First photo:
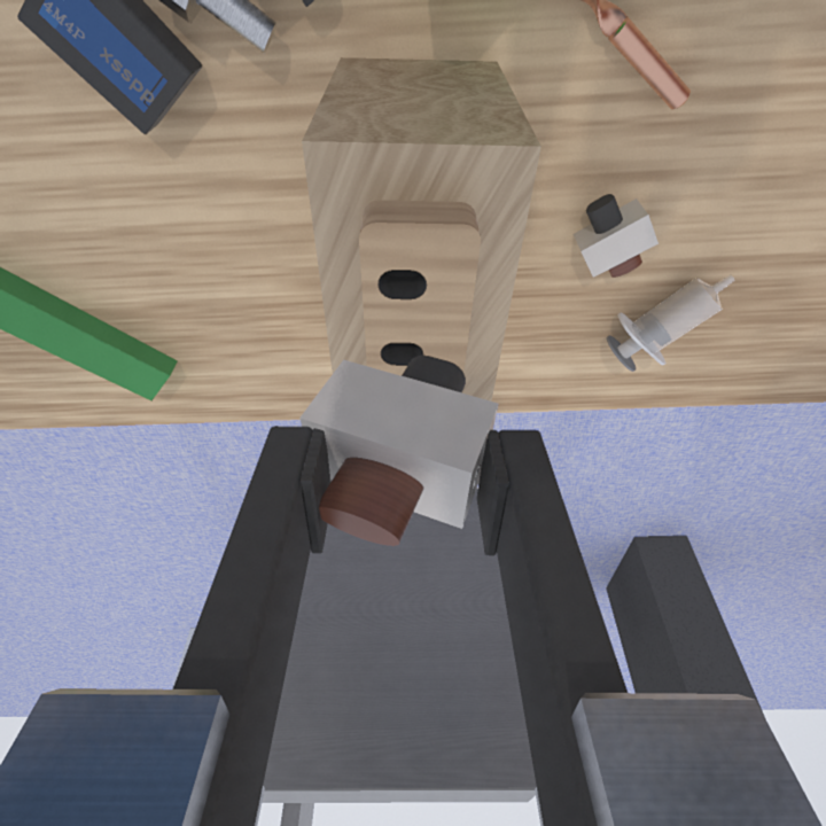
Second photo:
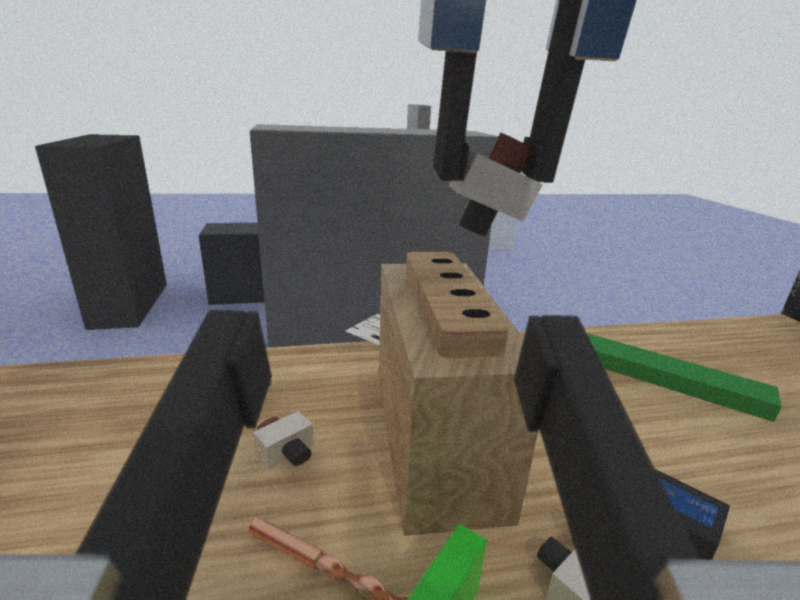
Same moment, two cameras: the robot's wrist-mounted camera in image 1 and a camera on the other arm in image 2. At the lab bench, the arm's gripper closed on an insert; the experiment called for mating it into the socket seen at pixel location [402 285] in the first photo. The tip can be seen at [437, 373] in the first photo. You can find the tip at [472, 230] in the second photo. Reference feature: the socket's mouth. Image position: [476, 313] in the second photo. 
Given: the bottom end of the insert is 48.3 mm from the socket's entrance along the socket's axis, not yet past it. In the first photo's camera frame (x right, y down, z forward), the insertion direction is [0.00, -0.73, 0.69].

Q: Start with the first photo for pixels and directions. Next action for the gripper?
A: Swing the insert's tail end 21.4° right, pivoting on its tip. Shift the insert 10 mm left and 5 mm to the far side. Then guide it straight in.
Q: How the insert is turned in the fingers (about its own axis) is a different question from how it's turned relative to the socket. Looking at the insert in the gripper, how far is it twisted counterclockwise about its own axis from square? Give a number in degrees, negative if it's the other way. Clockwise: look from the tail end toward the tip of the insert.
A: 0.1
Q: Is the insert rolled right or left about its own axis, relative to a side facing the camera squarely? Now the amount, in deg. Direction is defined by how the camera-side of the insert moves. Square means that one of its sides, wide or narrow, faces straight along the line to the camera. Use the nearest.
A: Left, 17.5°
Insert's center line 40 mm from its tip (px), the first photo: [368, 503]
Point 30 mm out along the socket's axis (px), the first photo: [400, 343]
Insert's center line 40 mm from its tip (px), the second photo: [511, 151]
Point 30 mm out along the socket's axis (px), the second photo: [482, 261]
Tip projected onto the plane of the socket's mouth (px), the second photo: [462, 318]
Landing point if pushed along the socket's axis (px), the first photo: [432, 269]
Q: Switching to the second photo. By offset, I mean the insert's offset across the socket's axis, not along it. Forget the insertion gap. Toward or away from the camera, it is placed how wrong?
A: Too much toward the camera
